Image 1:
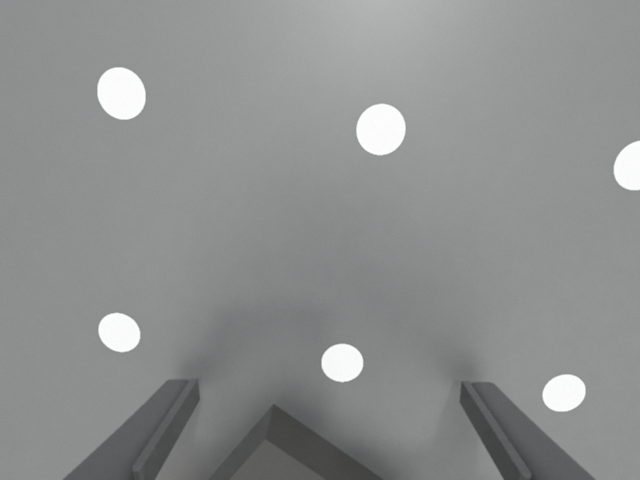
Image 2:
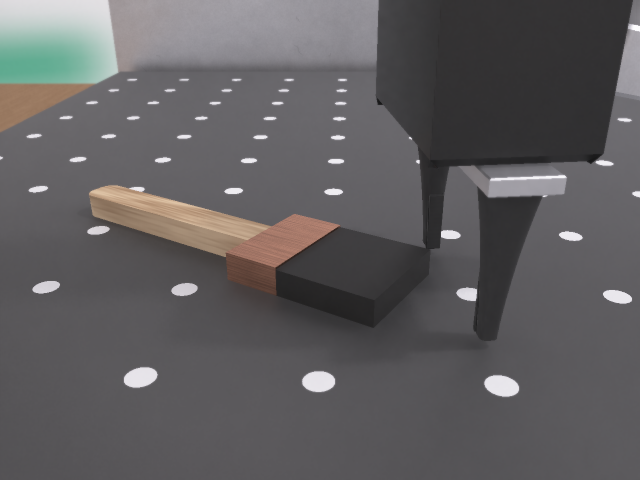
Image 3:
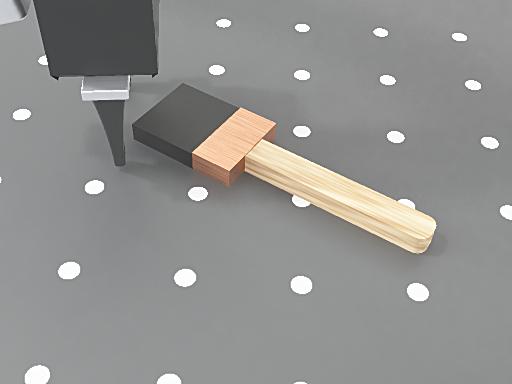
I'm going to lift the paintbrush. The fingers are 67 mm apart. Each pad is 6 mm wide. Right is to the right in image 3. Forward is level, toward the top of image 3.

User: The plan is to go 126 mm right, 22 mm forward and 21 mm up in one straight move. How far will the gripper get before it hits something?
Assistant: About 25 mm
